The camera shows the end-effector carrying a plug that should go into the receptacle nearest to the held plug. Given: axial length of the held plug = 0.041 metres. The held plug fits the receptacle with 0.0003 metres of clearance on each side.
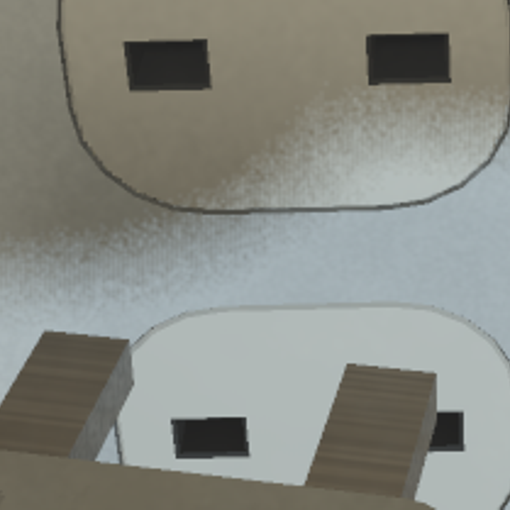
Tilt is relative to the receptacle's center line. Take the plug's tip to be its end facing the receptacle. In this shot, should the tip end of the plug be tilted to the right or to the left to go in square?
It should be tilted to the left.
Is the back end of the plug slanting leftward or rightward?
It slants leftward.
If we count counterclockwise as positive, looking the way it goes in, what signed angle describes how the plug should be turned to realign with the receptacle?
2°
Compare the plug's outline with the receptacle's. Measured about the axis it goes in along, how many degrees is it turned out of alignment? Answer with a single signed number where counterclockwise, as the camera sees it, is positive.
-2 degrees
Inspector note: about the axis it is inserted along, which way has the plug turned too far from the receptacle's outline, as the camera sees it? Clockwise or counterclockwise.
clockwise
